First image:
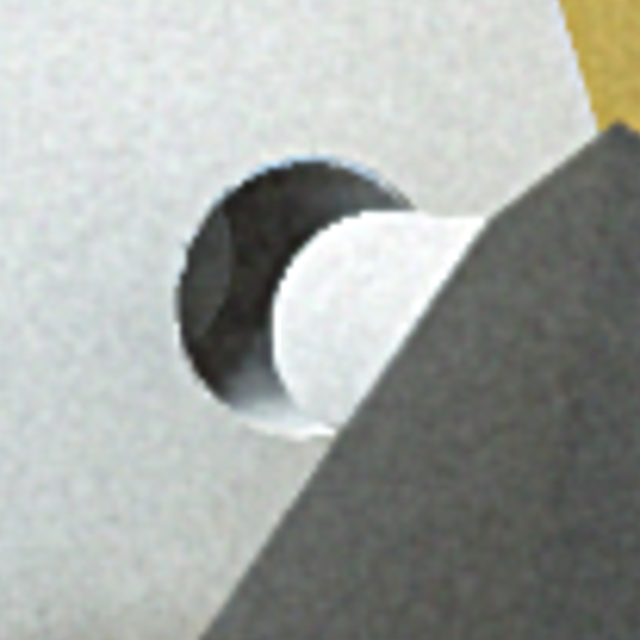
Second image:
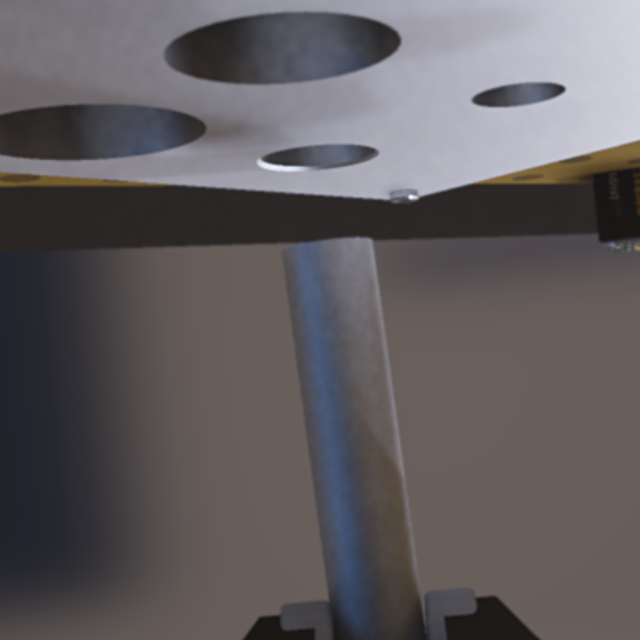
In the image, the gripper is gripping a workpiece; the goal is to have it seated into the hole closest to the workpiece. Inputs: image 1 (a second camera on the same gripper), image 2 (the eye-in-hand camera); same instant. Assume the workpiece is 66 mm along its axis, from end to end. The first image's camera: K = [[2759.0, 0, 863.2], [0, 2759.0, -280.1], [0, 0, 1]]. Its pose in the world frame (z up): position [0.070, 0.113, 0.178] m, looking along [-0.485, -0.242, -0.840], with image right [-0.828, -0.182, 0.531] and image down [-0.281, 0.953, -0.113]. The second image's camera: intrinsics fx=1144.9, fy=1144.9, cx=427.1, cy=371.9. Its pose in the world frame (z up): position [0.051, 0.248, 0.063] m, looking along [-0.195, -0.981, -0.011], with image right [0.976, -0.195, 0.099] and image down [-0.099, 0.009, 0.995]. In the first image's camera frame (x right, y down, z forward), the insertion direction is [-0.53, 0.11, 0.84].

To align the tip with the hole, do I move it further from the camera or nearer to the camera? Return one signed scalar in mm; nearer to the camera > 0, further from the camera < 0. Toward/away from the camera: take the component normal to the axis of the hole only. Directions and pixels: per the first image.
-0.2

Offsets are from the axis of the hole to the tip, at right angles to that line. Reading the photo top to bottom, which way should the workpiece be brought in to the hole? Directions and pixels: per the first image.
Toward the top

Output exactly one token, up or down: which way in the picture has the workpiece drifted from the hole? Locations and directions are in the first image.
down

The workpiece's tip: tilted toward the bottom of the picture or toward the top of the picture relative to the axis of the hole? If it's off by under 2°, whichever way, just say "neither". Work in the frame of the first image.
neither
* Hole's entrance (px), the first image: (308, 294)
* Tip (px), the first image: (378, 324)
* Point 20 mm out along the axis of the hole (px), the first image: (459, 320)
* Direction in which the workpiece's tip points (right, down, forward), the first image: [-0.50, 0.13, 0.85]
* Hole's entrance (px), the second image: (318, 158)
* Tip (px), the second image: (326, 245)
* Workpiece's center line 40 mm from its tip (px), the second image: (371, 571)
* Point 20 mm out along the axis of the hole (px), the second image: (334, 320)
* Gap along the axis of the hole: 11.0 mm
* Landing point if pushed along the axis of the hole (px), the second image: (318, 156)
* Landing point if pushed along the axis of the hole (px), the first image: (301, 310)

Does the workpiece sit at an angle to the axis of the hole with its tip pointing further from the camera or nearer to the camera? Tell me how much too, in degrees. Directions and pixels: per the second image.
0.0°
